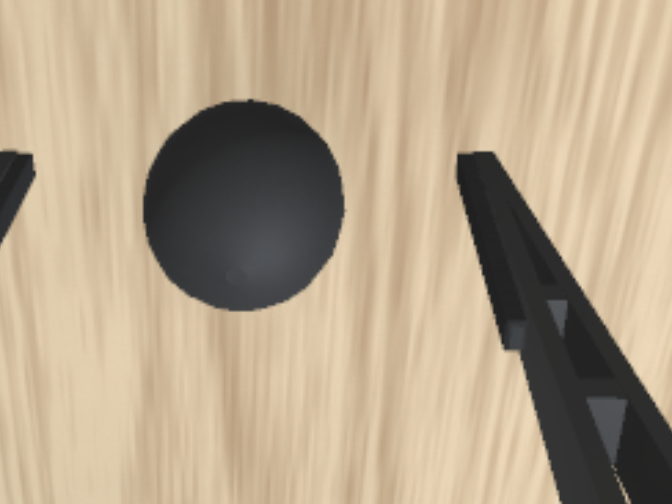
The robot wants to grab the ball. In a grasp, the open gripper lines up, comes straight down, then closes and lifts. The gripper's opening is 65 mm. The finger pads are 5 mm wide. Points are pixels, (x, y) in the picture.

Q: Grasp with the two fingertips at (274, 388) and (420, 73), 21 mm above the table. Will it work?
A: No.
